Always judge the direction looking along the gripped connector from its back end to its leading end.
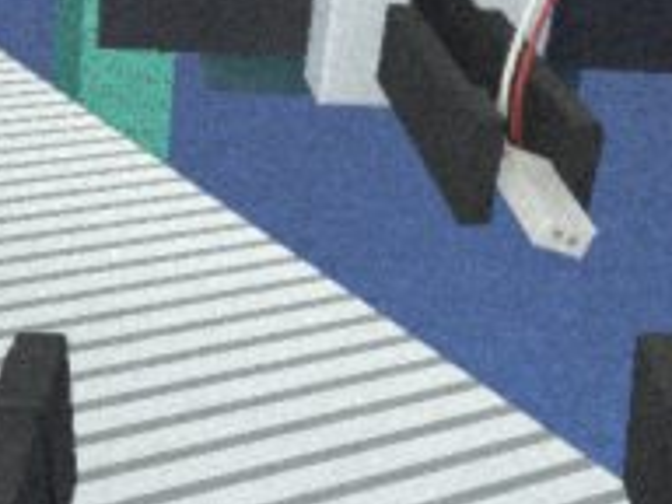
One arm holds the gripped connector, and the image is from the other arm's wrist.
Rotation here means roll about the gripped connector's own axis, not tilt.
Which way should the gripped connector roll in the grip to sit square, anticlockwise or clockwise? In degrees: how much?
clockwise, 18.2°
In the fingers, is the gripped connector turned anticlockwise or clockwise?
anticlockwise
